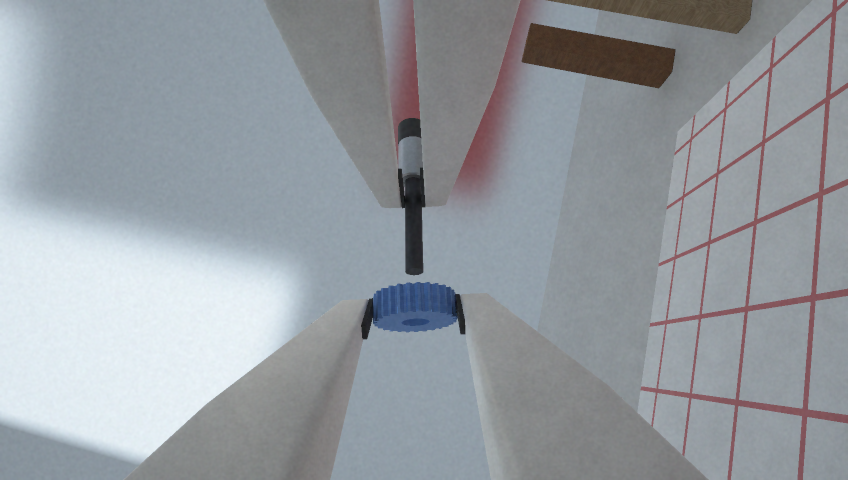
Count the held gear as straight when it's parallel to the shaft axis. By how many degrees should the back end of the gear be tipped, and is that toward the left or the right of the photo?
2°, toward the left.
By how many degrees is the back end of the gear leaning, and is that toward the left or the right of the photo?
2°, toward the right.
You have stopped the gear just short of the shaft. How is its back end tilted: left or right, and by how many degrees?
Right, 2°
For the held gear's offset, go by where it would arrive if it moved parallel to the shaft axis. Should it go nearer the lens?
No
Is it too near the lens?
Yes
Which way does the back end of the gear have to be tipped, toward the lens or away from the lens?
Toward the lens
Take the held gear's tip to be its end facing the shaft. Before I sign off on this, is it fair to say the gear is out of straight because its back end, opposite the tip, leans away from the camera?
Yes
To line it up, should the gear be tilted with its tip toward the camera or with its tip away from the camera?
Tilt it 3° with its tip away from the camera.
